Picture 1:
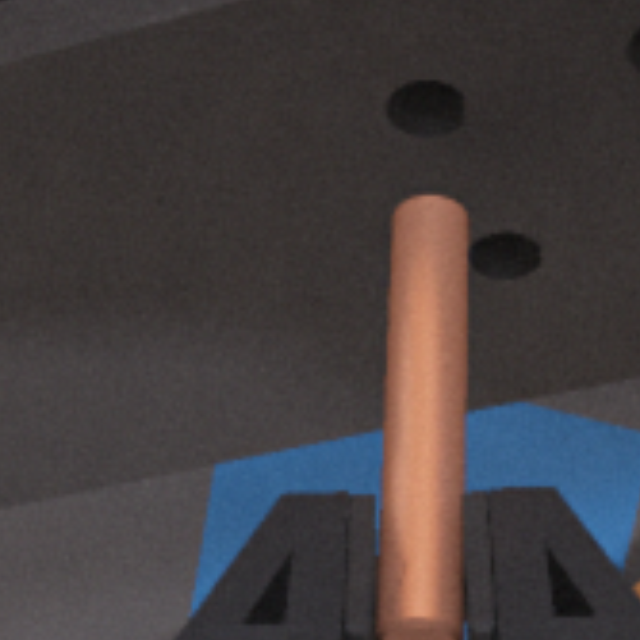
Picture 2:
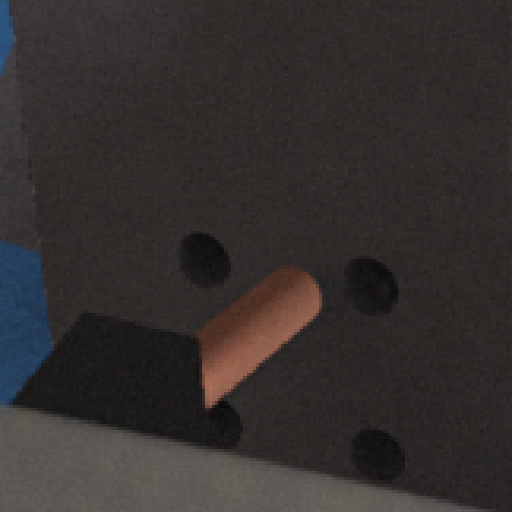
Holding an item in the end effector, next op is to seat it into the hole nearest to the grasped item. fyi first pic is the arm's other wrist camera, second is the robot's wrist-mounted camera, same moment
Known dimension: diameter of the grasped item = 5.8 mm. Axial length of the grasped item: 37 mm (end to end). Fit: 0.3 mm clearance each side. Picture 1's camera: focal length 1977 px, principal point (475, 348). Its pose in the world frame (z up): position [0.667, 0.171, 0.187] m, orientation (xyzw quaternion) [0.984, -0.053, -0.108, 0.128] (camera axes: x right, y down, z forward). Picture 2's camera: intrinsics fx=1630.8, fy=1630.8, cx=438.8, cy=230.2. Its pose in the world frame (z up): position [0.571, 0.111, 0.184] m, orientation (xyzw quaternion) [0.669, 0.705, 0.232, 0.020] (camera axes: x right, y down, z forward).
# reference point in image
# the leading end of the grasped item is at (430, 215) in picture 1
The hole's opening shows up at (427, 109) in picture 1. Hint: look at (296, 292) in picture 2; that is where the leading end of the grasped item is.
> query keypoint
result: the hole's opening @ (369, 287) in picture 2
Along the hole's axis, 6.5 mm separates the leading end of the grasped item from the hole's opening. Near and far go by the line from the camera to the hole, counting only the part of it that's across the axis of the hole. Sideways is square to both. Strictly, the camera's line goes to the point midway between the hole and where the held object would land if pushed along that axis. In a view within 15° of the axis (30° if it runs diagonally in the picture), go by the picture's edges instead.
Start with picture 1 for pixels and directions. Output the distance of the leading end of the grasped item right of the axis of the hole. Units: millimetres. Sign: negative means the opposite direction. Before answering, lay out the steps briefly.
Tip at (430, 215), hole at (427, 109)
Gap along the axis ≈ 6.5 mm
Pushed straight in, it lands at (430, 151)
Its miss has a component of 3.8 px right
Scale that way ≈ 12.96 px/mm
Offset = 3.8 / 12.96 = 0.3 mm
Answer: 0.3
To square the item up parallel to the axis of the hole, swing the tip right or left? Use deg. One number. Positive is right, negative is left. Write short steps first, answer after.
Tip at (430, 215)
30 mm back along its center line: (421, 555)
If it were straight, that would be at (430, 558)
The difference has a component of 9.4 px left
At about 14.89 px/mm, that's 9.4 / 14.89 = 0.6 mm
Its back end leans asin(0.6 / 30) = 1° that way, so its tip points right
Answer: -1
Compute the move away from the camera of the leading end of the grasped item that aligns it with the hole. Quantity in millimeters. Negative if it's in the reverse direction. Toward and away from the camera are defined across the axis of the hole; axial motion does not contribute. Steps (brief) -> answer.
Picture 1: tip at (430, 215), hole at (427, 109)
Picture 2: tip at (296, 292), hole at (369, 287)
Let g be the gap along the axis, d the offset away from picture 1's camera, and s the offset to the right in picture 1
s ≈ 0.3 mm
In picture 1 it looks 8.1 mm out along the axis: 0.73 g + 0.68 d = 8.1
In picture 2 it looks -4.2 mm across the axis (down is positive): -0.9 d + 0.43 s = -4.2
Solving: g = 6.6 mm, d = 4.8 mm
Answer: -4.8
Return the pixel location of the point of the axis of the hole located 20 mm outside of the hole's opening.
(426, 318)
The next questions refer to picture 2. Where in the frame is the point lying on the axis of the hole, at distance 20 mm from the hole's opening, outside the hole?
(271, 373)
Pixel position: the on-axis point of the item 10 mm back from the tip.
(245, 334)
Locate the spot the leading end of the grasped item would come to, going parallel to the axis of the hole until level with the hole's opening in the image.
(327, 267)
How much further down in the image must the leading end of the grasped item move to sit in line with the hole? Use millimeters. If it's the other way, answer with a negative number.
4.2
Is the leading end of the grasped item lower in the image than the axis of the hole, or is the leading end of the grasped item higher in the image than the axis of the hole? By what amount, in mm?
4.2 mm higher
